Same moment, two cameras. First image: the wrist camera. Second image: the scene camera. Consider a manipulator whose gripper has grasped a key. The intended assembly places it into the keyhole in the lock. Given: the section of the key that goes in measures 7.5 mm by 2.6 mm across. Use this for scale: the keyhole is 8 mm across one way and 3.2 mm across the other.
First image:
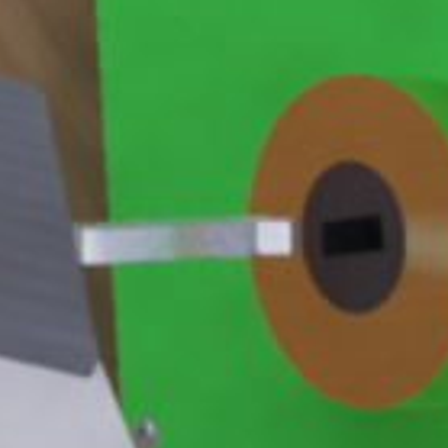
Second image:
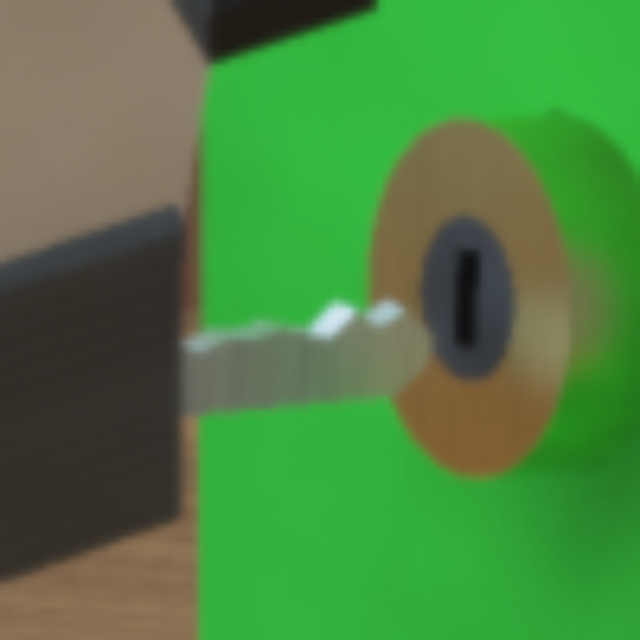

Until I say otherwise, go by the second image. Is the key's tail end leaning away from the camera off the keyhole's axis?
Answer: No
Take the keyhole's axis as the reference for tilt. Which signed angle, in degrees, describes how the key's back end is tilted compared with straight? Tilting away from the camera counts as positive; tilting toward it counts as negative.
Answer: -4°
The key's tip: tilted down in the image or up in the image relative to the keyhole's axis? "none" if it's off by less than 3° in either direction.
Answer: none
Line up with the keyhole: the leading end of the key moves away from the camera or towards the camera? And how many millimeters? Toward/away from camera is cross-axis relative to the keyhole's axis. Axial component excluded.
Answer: Towards, 1 mm
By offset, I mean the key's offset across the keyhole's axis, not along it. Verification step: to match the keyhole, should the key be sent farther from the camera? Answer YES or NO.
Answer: NO
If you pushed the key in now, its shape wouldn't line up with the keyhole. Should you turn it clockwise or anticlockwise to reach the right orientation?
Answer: Turn it anticlockwise.
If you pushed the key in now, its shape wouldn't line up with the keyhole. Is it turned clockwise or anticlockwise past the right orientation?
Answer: It's turned clockwise past it.
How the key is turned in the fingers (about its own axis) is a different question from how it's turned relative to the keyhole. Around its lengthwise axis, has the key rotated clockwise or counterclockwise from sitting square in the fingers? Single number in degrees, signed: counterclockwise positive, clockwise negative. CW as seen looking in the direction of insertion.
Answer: 29
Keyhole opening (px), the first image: [351, 236]
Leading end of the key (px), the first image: [289, 232]
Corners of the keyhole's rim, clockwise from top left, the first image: [319, 222], [381, 213], [385, 250], [323, 258]
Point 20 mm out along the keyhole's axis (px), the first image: [169, 229]
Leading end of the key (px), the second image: [421, 344]
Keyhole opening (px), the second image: [467, 298]
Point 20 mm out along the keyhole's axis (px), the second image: [258, 312]
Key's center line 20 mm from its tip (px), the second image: [221, 362]
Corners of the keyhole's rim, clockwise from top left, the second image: [456, 247], [479, 251], [477, 350], [455, 345]
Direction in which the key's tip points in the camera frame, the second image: [0.75, -0.08, 0.66]
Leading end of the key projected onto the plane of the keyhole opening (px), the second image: [462, 341]
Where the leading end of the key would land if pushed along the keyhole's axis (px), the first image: [323, 233]
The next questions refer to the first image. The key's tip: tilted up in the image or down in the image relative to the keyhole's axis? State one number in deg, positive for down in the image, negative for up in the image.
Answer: -4
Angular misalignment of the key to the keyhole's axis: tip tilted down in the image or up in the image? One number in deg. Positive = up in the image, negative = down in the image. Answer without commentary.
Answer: 4
